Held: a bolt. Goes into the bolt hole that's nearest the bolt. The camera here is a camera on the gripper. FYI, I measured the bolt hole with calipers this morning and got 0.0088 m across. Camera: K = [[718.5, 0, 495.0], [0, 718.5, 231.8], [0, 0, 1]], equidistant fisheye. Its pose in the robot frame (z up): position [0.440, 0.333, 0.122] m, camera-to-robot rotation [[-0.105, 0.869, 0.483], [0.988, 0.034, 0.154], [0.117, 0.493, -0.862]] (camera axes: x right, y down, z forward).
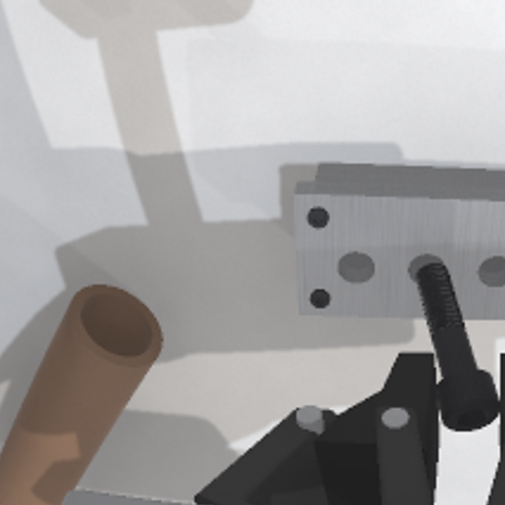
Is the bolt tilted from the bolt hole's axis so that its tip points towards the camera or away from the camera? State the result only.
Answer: Towards
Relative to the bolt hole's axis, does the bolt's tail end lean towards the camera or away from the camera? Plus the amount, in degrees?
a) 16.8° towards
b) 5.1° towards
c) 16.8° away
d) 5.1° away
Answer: c
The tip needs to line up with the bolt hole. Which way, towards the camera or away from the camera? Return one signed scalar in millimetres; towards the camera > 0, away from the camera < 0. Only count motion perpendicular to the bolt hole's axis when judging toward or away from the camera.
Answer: -0.6
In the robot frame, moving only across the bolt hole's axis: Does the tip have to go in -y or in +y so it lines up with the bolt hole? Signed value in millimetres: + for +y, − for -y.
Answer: -1.0
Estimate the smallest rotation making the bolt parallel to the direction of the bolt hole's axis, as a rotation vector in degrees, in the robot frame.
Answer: [11, -15, 0]
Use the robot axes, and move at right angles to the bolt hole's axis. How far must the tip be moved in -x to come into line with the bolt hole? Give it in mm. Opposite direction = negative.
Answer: -0.7
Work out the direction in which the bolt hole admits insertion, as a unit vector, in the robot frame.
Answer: [0.00, 0.00, -1.00]
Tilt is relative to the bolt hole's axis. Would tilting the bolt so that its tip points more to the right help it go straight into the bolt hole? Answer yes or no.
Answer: yes
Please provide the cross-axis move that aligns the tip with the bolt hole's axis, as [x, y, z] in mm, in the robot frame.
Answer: [0.7, -1.0, 0.0]
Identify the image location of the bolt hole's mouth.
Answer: (426, 270)
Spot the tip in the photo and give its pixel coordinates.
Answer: (431, 273)
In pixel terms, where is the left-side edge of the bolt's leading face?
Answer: (415, 276)
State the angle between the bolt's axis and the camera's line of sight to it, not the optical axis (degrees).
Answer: 50.3
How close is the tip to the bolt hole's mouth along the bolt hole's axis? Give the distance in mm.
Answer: 2.6 mm
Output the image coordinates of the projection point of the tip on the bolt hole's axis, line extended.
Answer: (427, 276)
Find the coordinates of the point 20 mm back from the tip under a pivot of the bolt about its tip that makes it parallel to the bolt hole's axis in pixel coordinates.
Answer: (435, 325)
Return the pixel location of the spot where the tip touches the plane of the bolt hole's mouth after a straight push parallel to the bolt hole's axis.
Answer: (431, 267)
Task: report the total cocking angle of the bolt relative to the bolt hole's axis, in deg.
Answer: 18.8
